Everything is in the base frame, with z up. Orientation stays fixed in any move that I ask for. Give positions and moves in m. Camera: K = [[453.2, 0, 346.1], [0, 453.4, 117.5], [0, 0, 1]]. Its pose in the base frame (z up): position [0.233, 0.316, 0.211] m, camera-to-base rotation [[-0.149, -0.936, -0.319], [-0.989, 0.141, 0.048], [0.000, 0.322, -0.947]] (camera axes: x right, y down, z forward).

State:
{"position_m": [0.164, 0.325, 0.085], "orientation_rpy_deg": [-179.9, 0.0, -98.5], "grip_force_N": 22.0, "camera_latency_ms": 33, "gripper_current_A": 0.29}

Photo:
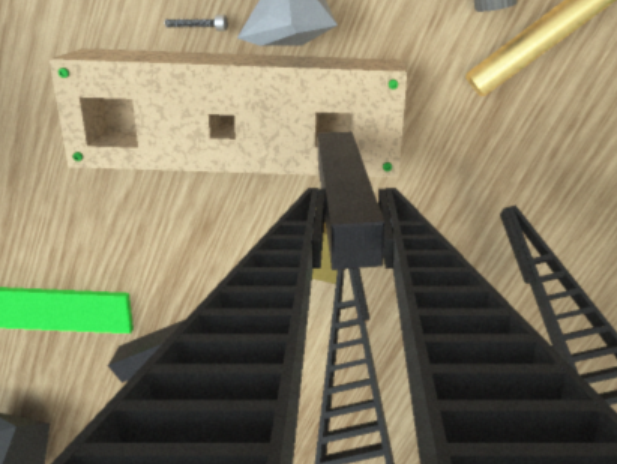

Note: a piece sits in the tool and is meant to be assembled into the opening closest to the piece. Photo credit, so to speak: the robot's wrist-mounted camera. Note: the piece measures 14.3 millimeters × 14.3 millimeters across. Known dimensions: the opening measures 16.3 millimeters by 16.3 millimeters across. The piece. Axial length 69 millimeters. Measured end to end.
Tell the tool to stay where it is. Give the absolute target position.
[0.164, 0.325, 0.085]
